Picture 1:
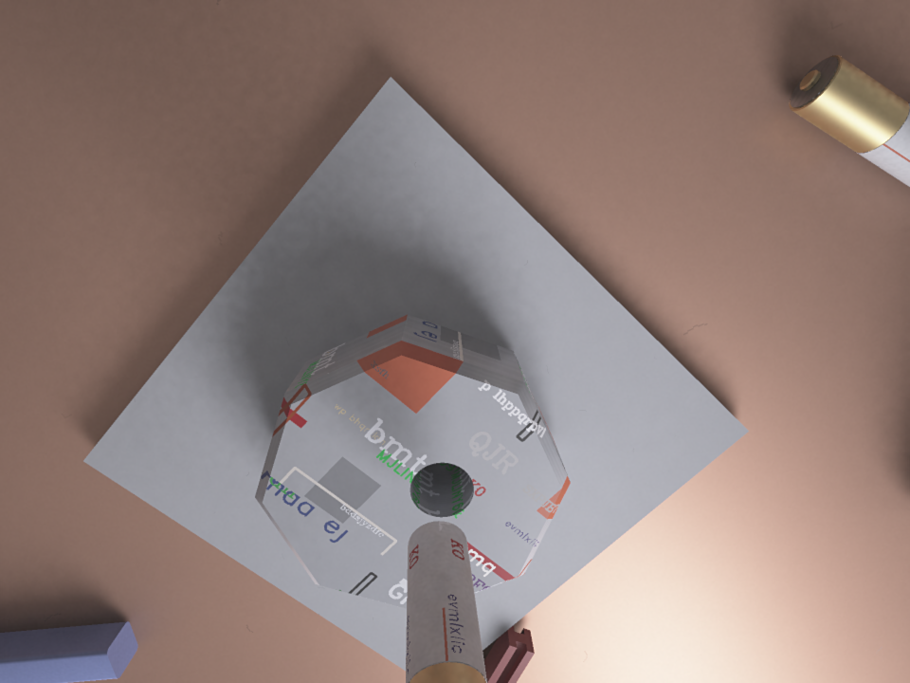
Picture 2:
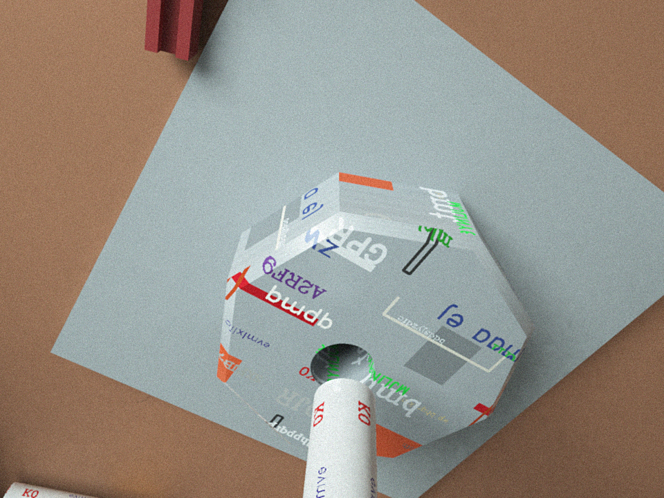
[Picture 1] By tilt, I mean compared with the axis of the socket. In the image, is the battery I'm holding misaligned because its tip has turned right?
No

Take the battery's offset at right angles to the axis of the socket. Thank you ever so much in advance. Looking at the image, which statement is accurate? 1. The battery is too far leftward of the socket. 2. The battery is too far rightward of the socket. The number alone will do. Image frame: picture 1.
1

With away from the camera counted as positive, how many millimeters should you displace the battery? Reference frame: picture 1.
-3.5 mm

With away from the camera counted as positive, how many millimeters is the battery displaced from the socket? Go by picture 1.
3.5 mm

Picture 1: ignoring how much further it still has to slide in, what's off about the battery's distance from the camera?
it's too far
